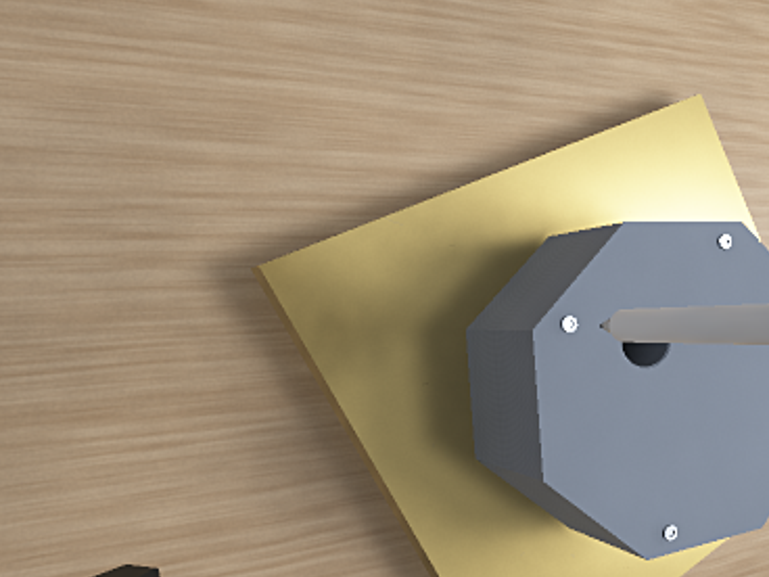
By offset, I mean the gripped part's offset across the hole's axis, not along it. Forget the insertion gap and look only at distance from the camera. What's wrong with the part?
Too close to the camera.

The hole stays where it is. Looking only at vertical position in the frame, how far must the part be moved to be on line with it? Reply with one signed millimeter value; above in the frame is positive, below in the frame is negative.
-4 mm
